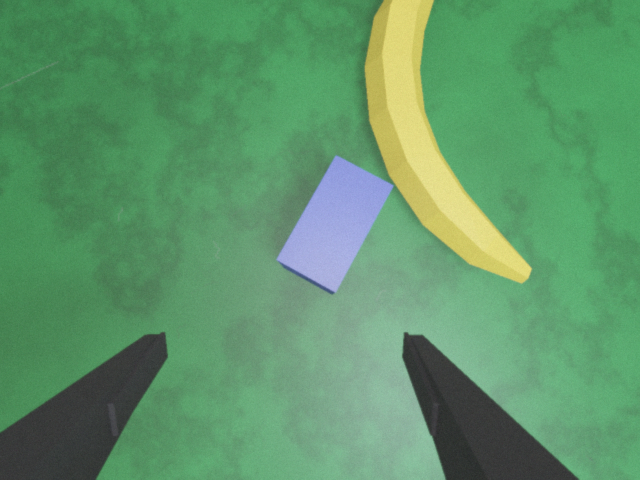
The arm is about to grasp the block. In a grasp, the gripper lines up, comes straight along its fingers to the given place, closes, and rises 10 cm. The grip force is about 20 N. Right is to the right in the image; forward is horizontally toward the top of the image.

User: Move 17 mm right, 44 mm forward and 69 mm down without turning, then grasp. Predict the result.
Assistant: It's held firmly, and lifts cleanly.

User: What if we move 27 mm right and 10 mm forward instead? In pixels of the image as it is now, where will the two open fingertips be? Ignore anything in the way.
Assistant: (254, 312) and (486, 312)

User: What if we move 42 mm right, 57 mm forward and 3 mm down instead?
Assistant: (301, 172) and (516, 173)
